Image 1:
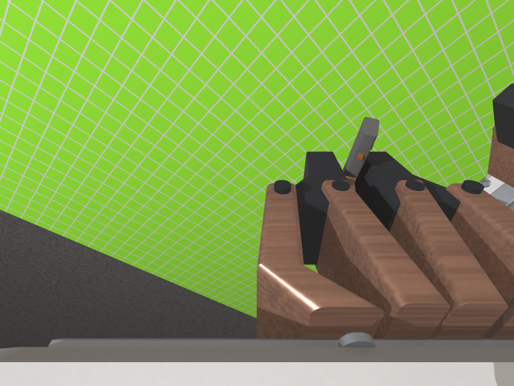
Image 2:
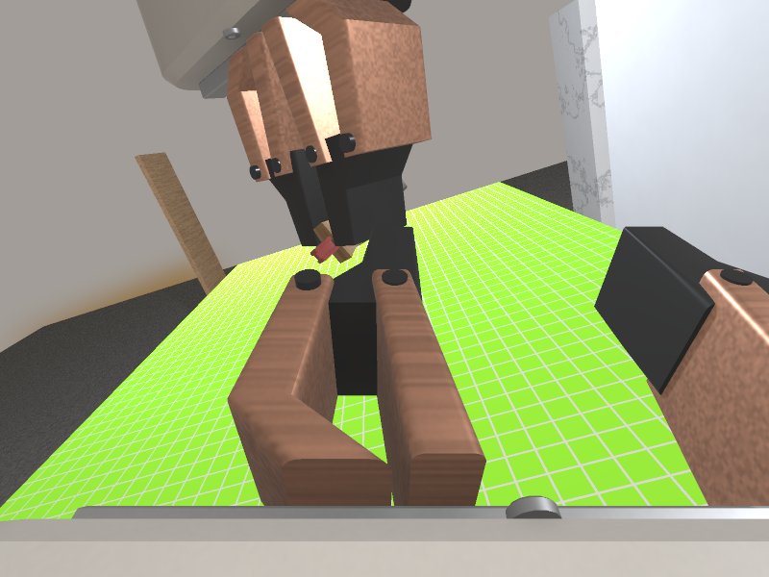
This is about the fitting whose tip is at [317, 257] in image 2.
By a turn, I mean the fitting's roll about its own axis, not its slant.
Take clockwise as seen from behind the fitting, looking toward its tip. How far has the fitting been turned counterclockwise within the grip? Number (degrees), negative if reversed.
-19

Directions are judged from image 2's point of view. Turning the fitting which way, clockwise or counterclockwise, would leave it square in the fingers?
Clockwise

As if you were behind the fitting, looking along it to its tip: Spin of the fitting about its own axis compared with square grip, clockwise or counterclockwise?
Clockwise

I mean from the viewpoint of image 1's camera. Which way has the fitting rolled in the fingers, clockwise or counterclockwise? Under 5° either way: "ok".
Clockwise

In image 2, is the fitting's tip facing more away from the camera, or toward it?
Toward
